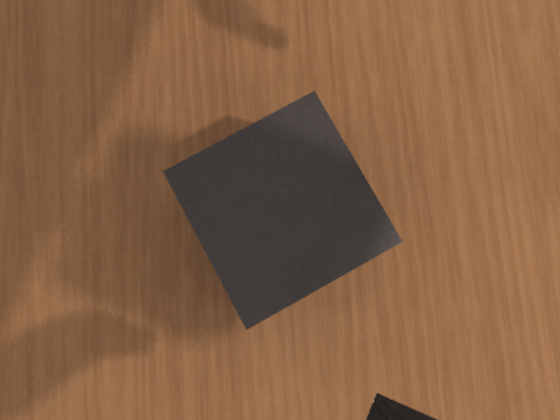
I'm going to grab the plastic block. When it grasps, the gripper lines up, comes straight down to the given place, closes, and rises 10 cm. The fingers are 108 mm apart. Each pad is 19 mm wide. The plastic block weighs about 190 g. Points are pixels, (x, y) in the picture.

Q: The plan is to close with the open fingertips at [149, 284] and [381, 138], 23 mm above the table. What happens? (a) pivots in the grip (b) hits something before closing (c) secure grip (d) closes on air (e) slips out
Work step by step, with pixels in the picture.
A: Way in: clear.
The fingers overlap it by 40 mm from their tips.
Width at the pads: 57 mm
Once gripped, the pads press on it head-on.
Weight: about 190 g
Center of mass: [279, 215], 5 mm horizontally from the middle of where it's gripped
The pads can hold that.
Answer: c
